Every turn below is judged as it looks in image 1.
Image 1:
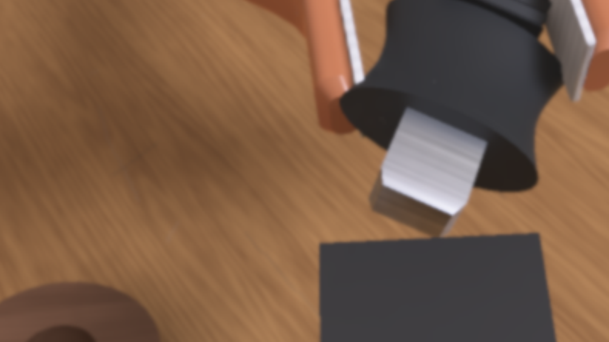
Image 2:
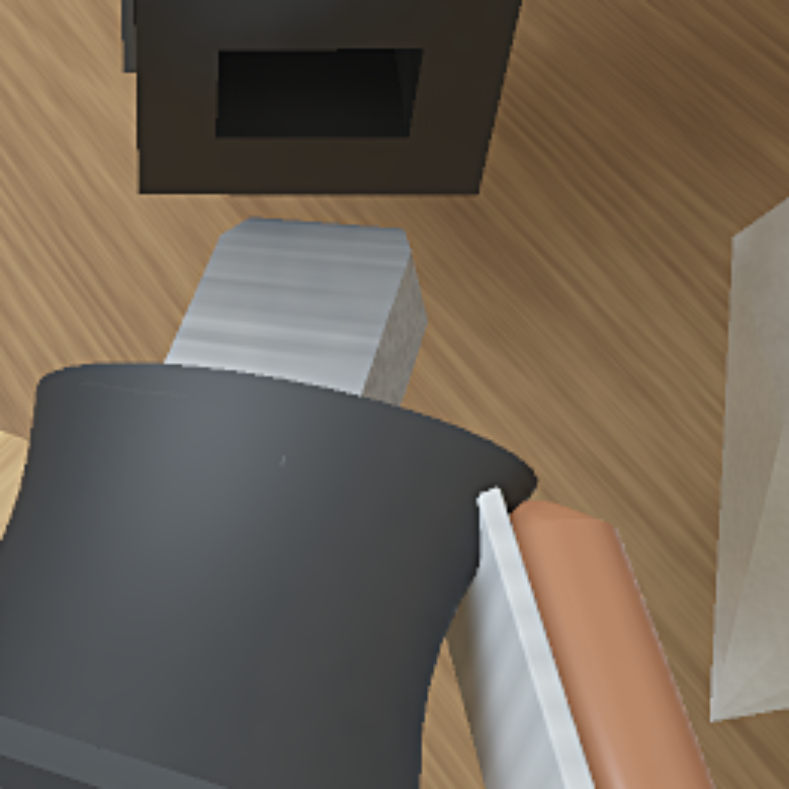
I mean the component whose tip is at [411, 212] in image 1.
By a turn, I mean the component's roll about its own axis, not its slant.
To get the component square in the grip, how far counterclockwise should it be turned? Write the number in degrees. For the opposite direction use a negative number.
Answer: +21
